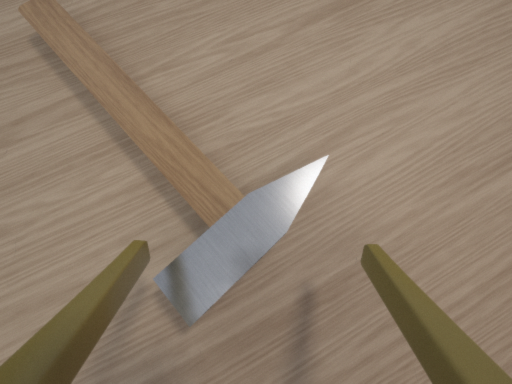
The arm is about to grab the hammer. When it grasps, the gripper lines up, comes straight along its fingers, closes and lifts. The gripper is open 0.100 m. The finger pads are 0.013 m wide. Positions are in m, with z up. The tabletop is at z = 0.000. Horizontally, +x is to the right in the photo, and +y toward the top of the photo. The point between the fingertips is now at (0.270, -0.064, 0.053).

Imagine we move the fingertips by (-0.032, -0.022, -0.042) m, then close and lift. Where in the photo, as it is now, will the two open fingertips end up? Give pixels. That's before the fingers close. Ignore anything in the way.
(120, 292) and (285, 294)

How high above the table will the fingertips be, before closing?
0.012 m

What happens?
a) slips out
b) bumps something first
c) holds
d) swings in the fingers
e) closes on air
a
